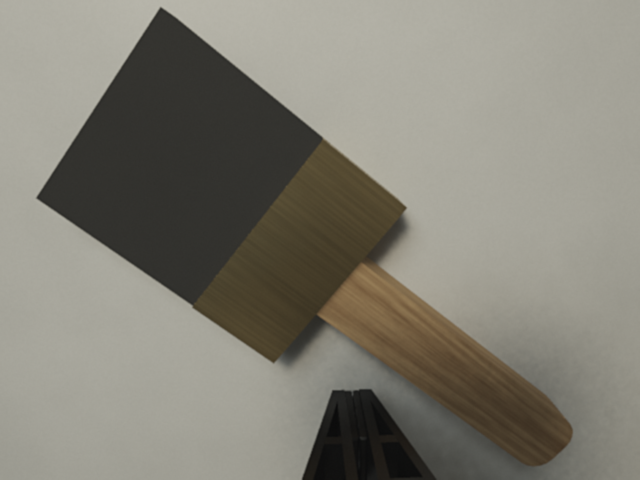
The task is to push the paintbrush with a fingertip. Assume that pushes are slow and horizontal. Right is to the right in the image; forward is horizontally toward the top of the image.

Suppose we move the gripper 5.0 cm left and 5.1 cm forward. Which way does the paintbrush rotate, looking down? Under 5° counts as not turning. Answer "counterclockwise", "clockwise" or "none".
clockwise

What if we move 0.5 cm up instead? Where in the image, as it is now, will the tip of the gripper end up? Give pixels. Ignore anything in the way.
(353, 423)

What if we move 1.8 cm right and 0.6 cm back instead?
(414, 427)

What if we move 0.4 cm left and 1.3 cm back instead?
(335, 448)
